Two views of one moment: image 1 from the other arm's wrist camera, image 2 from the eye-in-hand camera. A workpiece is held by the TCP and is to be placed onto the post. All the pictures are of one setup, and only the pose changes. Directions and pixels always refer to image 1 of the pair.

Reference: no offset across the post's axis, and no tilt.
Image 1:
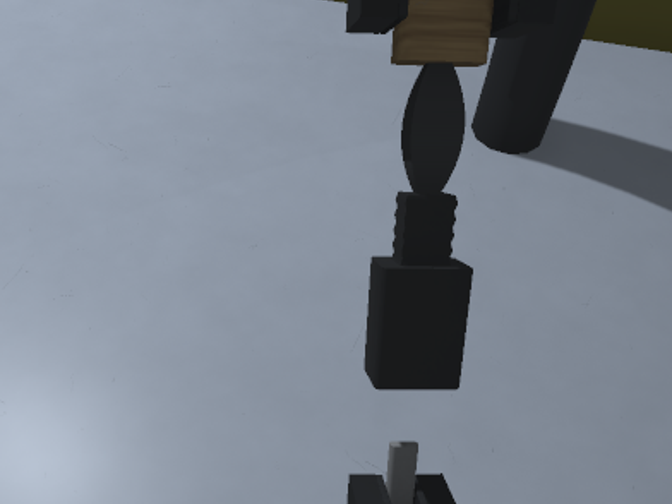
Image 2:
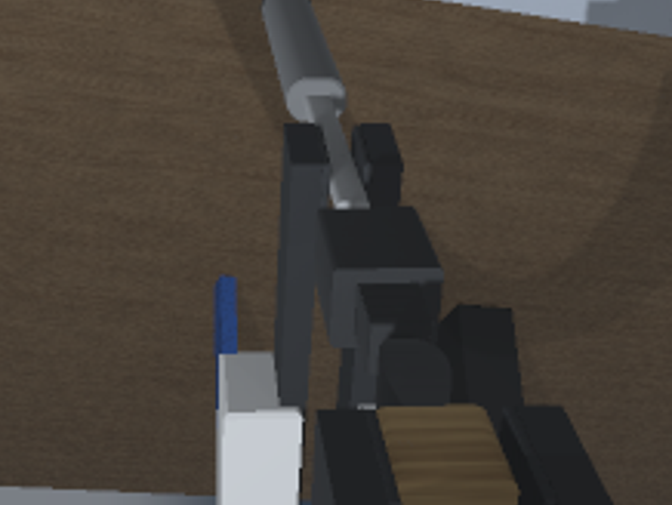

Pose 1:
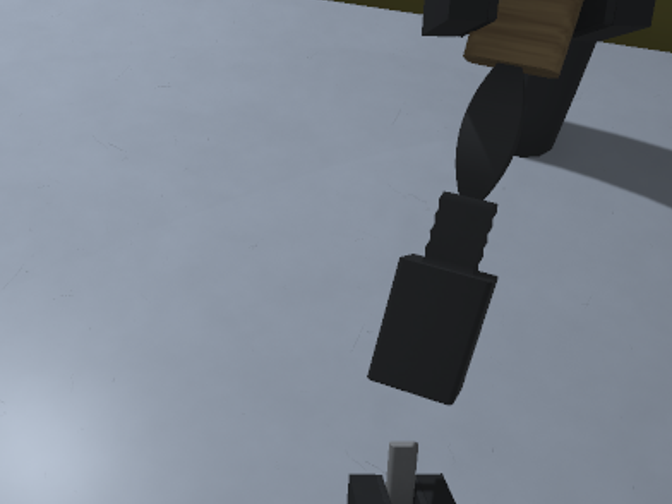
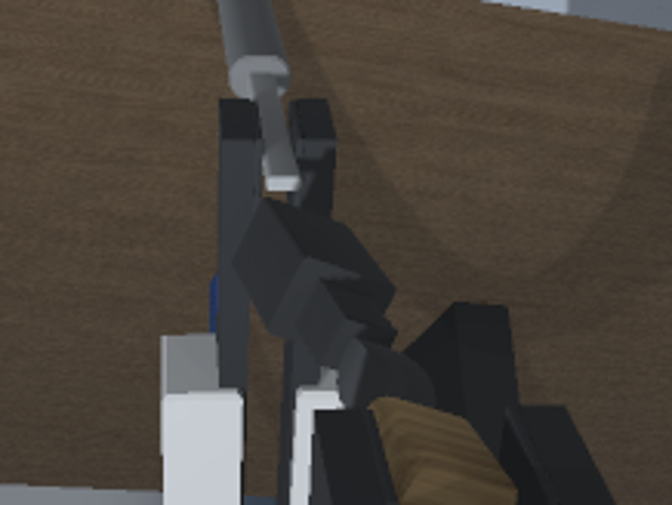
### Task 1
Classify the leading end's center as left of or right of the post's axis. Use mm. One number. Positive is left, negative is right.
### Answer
-1
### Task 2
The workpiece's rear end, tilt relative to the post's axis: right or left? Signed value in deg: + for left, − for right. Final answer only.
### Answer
-11
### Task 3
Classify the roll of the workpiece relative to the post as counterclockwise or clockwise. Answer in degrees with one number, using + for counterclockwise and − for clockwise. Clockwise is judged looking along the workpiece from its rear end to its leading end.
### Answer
-25
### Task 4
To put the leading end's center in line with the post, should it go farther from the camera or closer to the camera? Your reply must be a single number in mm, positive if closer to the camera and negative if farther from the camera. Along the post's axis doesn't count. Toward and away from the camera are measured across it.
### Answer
-4
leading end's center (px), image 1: [414, 384]
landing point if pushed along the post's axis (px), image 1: [408, 453]
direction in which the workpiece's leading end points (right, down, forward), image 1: [-0.22, 0.91, 0.36]

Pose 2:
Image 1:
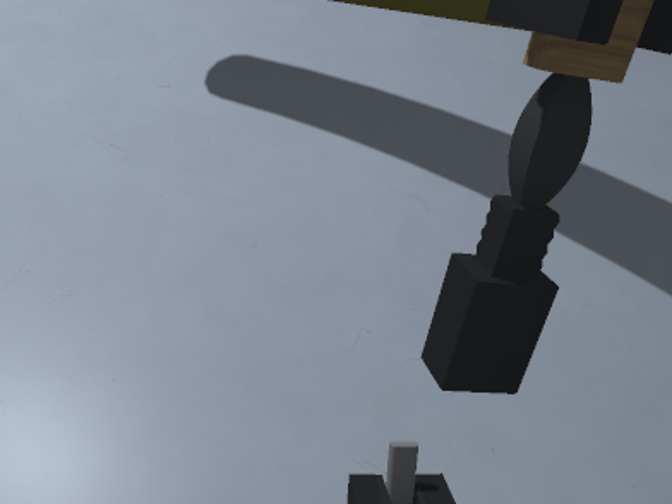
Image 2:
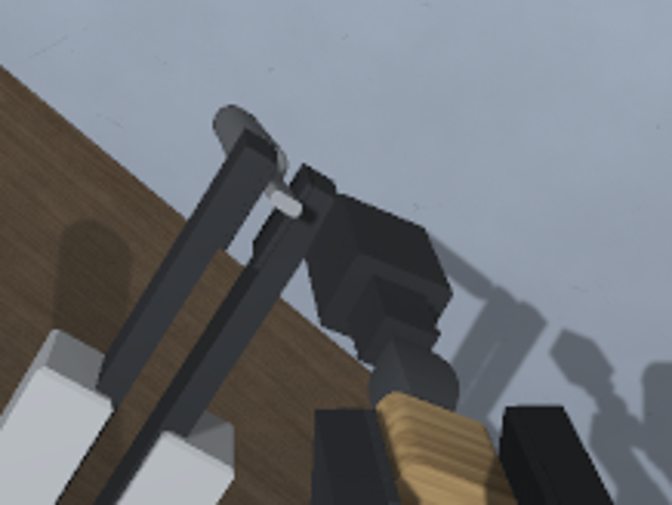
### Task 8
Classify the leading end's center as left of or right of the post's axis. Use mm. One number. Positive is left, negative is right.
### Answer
-10
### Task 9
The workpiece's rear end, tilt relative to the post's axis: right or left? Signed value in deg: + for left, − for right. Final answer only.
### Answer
-10
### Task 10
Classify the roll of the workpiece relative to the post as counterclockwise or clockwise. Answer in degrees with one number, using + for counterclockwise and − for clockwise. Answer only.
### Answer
7
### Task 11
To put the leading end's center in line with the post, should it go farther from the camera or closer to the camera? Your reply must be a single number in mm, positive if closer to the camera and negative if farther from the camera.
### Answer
5
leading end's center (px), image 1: [467, 375]
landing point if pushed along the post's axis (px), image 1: [459, 439]
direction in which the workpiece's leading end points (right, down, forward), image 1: [-0.15, 0.82, 0.55]
